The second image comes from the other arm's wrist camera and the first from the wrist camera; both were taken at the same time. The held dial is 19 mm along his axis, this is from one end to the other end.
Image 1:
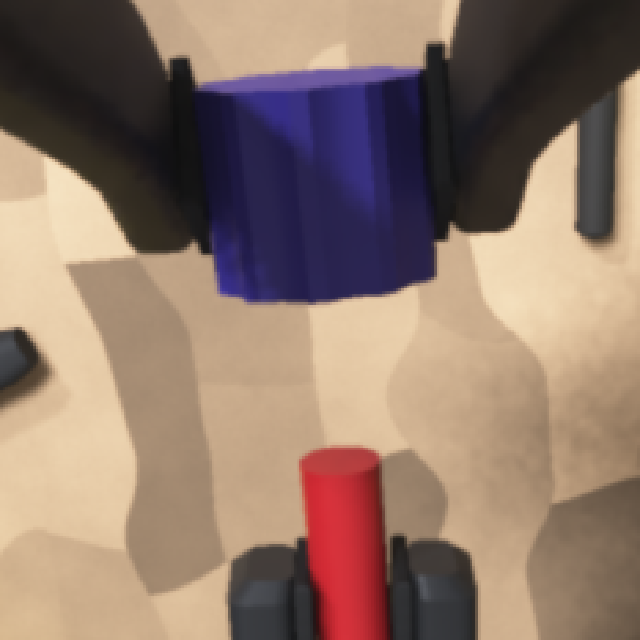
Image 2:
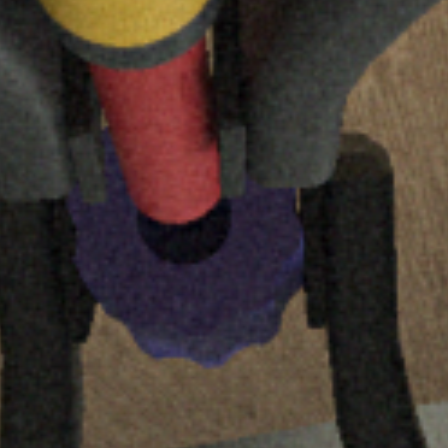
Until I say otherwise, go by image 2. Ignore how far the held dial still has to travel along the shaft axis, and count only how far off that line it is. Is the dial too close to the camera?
No.

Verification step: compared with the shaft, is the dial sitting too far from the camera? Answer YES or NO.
YES

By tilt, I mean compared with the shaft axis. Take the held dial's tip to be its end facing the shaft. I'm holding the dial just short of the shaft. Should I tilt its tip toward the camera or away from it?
Away from the camera.
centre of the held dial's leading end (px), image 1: x=328, y=279
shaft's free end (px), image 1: x=339, y=460
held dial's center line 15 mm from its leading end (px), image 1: x=312, y=120
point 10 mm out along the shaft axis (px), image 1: x=332, y=368
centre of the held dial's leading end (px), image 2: x=184, y=217
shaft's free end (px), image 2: x=175, y=172
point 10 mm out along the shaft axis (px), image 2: x=183, y=207
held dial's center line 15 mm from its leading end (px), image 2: x=196, y=251
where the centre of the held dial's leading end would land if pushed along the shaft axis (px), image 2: x=169, y=152
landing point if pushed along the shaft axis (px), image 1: x=343, y=454
